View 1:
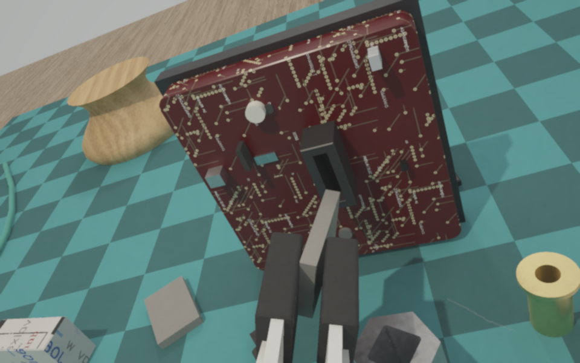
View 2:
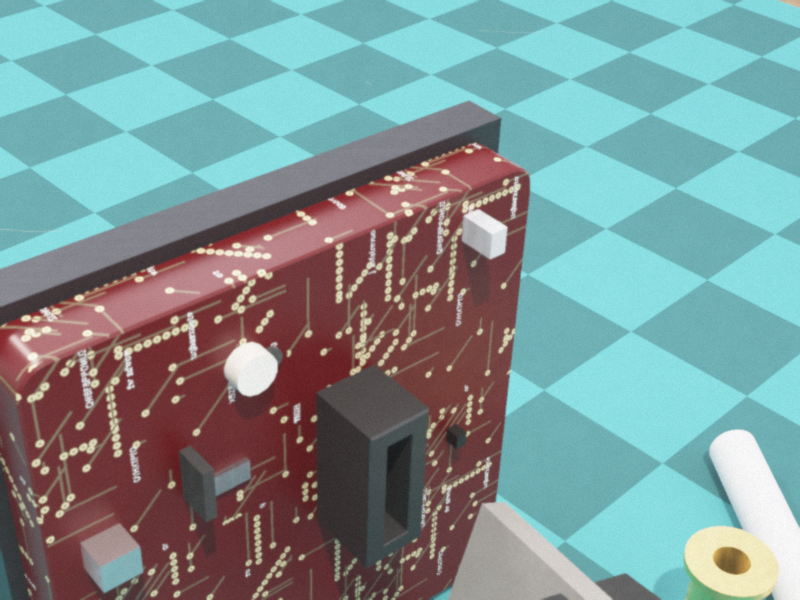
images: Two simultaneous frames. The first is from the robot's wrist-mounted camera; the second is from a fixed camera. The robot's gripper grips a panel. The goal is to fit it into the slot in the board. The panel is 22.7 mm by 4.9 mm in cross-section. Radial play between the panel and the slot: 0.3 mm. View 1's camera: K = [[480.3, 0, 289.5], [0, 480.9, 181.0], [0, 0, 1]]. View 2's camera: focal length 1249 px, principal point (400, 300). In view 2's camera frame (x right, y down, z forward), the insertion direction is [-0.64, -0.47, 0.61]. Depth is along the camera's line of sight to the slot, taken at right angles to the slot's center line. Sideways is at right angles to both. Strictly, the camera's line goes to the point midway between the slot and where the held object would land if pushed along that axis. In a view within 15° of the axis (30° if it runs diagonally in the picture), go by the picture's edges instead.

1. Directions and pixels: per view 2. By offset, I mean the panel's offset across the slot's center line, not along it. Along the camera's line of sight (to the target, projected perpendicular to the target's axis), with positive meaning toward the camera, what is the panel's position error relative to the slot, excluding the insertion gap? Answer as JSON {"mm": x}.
{"mm": -2.1}
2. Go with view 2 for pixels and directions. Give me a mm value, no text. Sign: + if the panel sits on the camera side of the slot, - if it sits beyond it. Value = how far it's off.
-2.1
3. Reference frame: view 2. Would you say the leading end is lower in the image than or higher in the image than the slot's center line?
Lower
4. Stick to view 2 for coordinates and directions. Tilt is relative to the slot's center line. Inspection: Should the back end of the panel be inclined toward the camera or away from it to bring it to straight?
The back end should be inclined 10° away from the camera.
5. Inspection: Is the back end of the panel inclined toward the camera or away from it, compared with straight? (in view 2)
The back end is inclined 10° toward the camera.
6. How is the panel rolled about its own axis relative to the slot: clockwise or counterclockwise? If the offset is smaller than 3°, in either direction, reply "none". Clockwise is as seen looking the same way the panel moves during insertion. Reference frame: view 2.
Clockwise
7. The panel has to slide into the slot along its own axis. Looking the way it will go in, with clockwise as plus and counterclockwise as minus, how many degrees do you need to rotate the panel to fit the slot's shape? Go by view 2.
-22°
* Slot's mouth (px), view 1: (329, 179)
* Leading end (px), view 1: (330, 216)
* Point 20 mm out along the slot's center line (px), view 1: (326, 215)
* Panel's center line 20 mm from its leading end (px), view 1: (317, 256)
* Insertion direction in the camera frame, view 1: [0.11, -0.63, 0.77]
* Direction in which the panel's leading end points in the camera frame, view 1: [0.27, -0.56, 0.78]
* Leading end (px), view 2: (471, 561)
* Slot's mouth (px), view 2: (398, 491)
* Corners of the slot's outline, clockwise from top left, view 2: (388, 447), (412, 434), (407, 531), (384, 545)
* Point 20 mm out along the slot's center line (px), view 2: (477, 560)
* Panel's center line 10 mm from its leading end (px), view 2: (507, 597)
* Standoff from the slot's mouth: 1.83 cm
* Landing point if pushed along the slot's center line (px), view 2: (400, 498)
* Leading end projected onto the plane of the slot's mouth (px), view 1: (332, 183)
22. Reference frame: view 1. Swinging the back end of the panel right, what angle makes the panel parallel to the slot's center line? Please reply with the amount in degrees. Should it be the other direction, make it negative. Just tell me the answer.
9
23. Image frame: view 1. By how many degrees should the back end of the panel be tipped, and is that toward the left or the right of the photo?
9°, toward the right.
